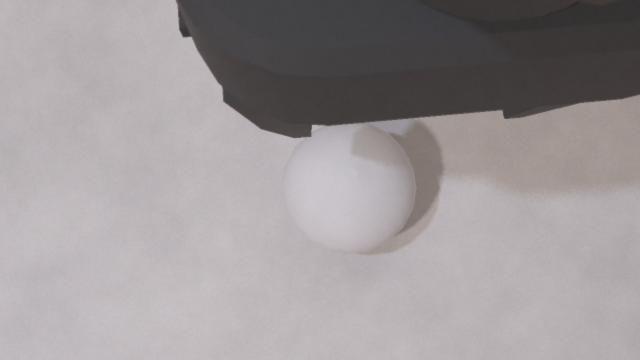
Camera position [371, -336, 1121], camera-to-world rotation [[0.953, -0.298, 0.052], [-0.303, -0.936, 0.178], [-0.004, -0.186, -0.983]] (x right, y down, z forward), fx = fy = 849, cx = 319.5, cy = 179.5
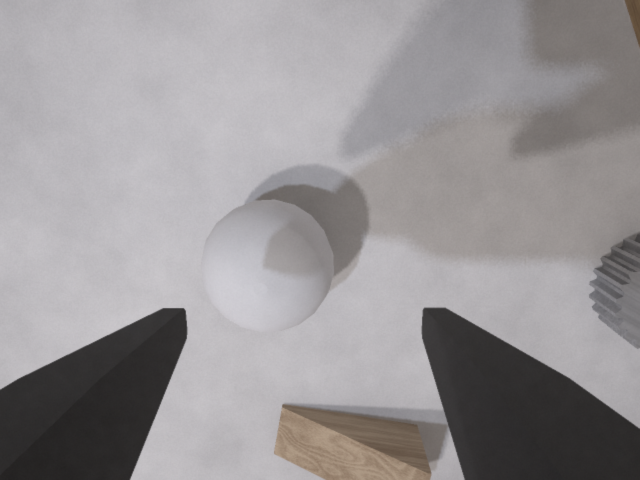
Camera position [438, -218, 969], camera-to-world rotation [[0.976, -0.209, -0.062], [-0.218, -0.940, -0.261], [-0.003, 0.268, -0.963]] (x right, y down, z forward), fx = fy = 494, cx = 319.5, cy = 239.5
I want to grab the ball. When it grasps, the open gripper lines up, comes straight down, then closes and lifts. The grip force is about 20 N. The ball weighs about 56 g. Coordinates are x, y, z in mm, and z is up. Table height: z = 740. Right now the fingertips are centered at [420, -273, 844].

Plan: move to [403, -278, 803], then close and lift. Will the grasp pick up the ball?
No

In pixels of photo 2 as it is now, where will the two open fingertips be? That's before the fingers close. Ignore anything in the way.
[175, 295] and [355, 294]

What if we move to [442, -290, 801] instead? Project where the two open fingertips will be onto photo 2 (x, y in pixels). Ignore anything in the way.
[287, 301] and [465, 301]

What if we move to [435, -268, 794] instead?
[256, 243] and [432, 243]

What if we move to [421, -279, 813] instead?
[216, 298] and [407, 297]

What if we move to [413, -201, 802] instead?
[135, 68] and [337, 67]
